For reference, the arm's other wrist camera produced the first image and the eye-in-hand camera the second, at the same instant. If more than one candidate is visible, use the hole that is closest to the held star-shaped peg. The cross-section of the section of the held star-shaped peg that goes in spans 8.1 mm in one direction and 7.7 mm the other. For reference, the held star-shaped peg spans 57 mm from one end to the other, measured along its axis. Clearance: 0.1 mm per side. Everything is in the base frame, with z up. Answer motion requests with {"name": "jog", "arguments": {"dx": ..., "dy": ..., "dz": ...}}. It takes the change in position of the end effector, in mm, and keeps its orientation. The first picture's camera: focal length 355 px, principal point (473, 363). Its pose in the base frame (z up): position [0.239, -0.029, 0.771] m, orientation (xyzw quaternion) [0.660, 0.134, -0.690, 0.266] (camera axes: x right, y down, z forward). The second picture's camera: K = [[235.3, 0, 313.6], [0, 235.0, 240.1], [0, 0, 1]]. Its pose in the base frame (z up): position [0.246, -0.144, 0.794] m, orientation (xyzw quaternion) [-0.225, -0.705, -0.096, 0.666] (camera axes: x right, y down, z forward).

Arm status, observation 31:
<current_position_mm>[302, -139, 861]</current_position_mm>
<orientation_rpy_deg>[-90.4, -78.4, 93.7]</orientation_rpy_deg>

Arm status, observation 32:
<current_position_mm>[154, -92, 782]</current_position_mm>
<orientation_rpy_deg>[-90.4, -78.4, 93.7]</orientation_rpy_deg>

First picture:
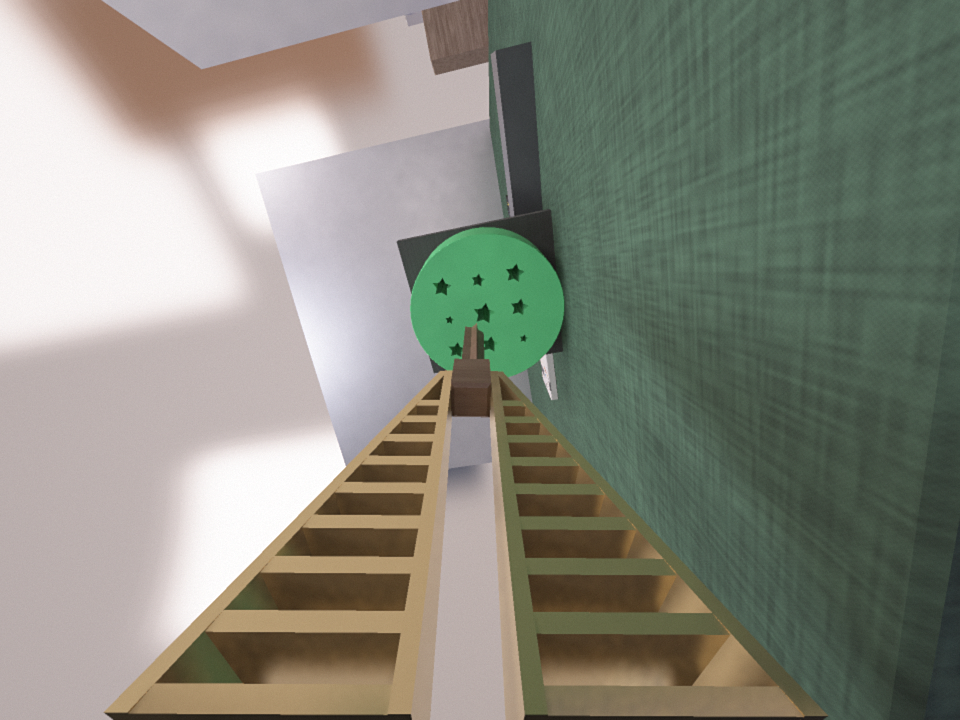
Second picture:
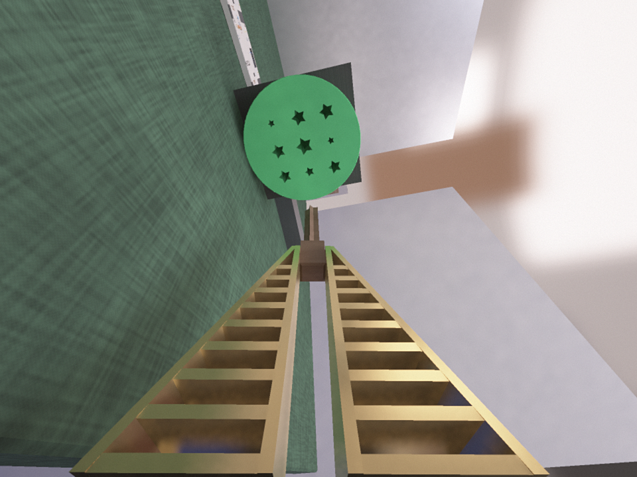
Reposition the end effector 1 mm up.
{"name": "jog", "arguments": {"dx": 0, "dy": 0, "dz": 1}}
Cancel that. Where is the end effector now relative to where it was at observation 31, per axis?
[-148, 47, -79]
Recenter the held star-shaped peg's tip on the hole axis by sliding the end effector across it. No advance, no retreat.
{"name": "jog", "arguments": {"dx": 0, "dy": -2, "dz": -2}}
